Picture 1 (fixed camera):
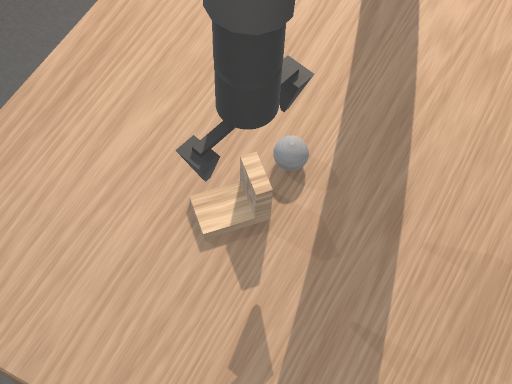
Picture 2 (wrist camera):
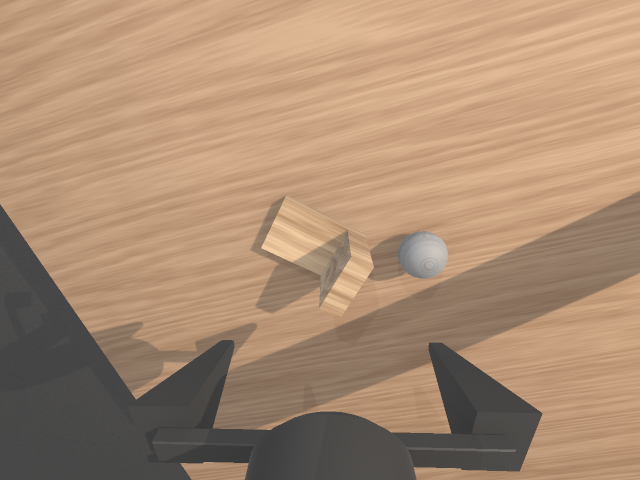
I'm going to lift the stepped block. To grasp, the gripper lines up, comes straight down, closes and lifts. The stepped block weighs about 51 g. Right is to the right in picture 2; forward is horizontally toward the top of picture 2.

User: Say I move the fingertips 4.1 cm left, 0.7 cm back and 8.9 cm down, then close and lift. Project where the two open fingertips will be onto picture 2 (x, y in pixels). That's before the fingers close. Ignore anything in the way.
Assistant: [216, 270] and [342, 270]

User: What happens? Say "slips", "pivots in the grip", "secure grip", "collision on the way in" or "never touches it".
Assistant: collision on the way in
